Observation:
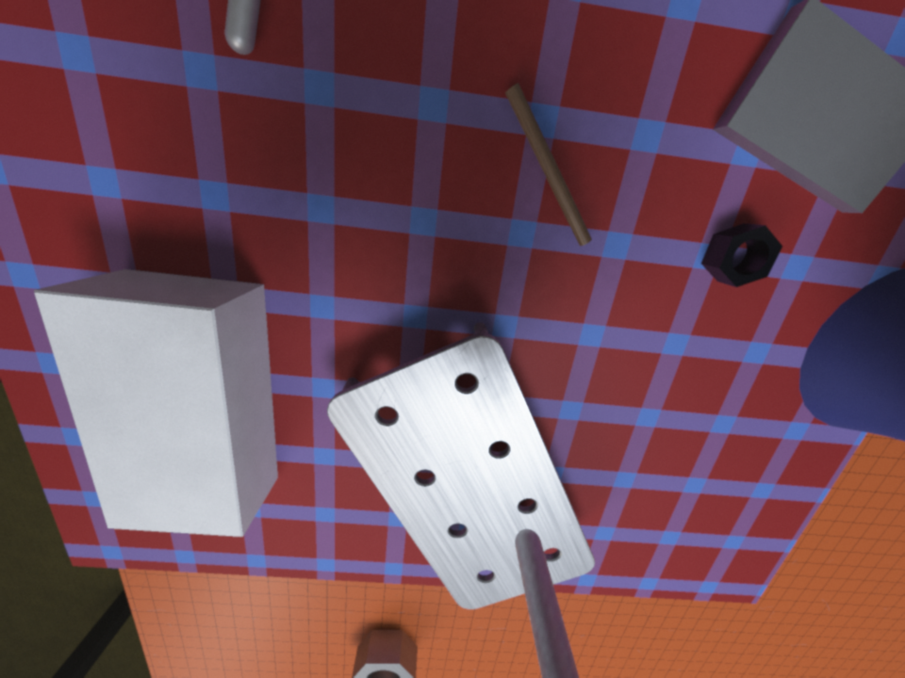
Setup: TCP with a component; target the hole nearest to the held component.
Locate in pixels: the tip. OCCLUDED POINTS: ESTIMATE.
(525, 532)
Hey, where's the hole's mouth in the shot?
(499, 449)
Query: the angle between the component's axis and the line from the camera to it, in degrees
51.3 degrees
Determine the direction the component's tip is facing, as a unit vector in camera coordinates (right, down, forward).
[-0.02, -0.37, 0.93]
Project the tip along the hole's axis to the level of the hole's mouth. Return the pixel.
(504, 449)
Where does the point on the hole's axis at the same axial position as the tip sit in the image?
(518, 533)
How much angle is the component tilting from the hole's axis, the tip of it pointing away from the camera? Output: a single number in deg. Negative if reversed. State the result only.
-0.2
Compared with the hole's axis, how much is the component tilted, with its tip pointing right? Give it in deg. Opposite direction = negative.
0.3
